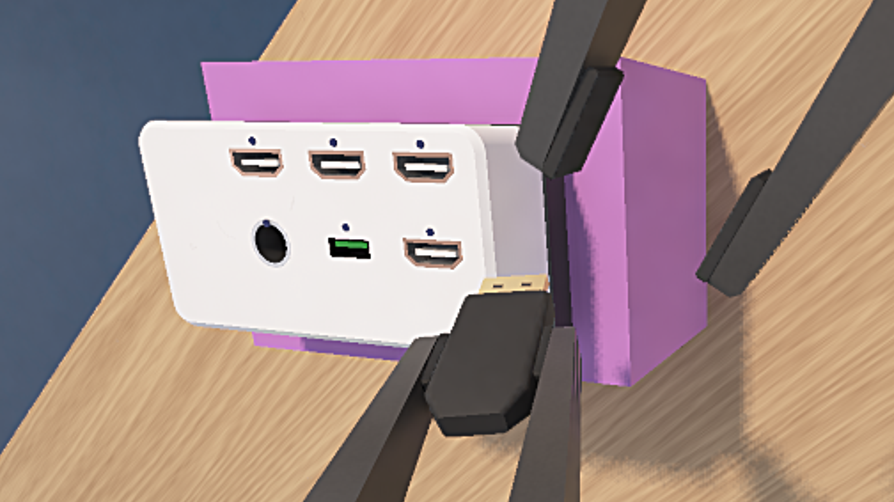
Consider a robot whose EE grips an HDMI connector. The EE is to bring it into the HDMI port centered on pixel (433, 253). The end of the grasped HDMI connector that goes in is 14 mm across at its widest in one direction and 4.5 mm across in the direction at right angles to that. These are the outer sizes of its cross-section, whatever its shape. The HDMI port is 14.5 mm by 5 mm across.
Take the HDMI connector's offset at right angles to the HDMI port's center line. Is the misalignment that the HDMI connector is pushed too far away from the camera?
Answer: No

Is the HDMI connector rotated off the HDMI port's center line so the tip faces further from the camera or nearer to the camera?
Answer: further

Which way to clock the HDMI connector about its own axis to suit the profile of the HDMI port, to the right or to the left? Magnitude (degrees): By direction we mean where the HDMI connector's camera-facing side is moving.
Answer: 0°

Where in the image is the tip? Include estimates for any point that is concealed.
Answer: x=517, y=283

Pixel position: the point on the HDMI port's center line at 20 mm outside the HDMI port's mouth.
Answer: x=370, y=267

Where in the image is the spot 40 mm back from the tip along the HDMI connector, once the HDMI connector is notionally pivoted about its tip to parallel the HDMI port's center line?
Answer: x=388, y=327

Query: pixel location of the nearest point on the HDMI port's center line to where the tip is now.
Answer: x=417, y=257

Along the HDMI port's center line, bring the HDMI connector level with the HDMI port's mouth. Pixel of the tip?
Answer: x=530, y=279

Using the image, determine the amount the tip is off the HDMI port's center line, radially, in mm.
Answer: 27 mm
